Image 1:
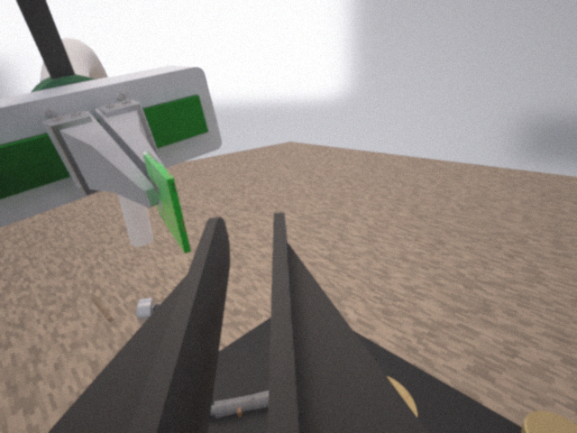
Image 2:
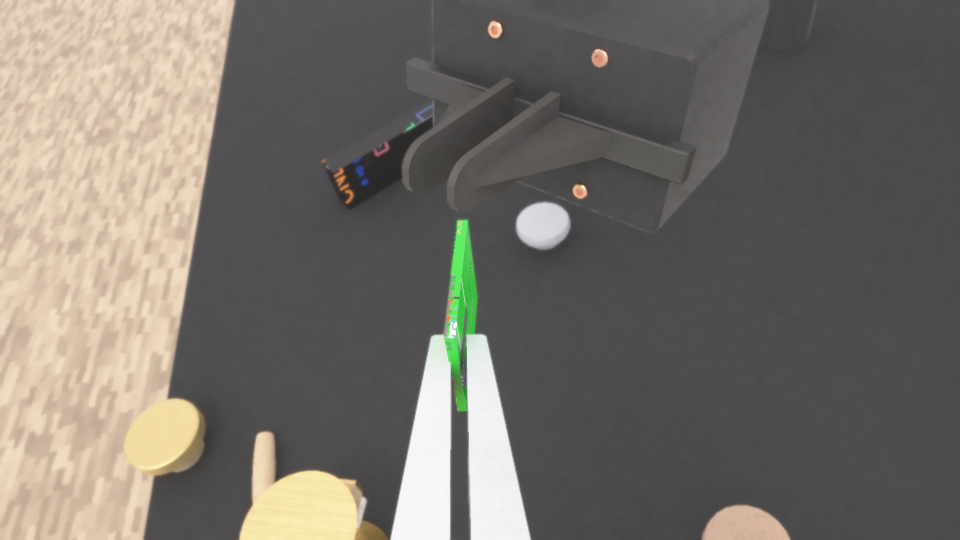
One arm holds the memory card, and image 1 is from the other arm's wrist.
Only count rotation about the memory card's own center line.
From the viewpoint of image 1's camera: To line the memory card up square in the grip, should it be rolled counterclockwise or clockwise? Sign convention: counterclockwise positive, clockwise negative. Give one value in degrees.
6
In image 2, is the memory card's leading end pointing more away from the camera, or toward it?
Away
